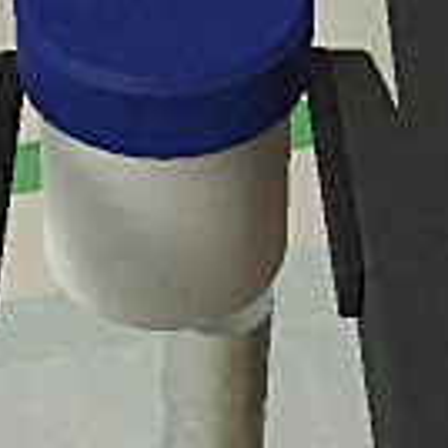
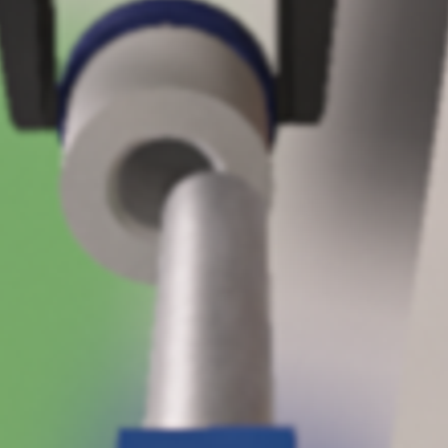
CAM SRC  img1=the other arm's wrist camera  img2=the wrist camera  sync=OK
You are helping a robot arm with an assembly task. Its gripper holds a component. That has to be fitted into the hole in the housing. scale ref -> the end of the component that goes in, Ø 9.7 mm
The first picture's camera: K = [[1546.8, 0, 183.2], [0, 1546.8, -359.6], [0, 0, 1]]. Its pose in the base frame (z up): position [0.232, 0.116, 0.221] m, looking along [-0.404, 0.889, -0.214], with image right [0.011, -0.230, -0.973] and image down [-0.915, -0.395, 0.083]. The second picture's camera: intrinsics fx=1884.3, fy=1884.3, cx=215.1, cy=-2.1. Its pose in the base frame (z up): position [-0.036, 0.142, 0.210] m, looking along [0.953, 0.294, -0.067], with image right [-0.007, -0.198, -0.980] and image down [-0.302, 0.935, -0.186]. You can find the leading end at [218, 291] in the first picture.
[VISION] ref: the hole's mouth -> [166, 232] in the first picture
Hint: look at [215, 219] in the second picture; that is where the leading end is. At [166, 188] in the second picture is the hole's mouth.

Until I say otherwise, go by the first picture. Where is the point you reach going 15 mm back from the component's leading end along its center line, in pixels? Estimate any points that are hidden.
[212, 412]
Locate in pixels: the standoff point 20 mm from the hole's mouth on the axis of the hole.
[167, 399]
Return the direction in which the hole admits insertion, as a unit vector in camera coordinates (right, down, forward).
[0.00, -0.91, -0.41]
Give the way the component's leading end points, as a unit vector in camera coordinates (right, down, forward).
[0.03, -0.91, -0.41]
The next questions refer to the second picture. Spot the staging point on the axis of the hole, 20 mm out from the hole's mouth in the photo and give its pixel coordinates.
[165, 281]
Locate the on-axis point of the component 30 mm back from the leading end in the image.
[211, 380]
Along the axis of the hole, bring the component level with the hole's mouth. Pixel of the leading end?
[214, 189]
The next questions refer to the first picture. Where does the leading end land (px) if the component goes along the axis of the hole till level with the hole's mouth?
[219, 230]
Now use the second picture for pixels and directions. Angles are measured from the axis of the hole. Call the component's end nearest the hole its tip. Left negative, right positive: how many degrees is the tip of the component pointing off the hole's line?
2°
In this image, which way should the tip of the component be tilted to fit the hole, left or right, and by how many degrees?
Left, 2 degrees
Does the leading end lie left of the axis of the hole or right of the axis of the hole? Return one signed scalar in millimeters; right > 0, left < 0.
4.5
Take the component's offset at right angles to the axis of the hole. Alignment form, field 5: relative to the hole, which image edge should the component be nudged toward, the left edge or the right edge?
Left edge
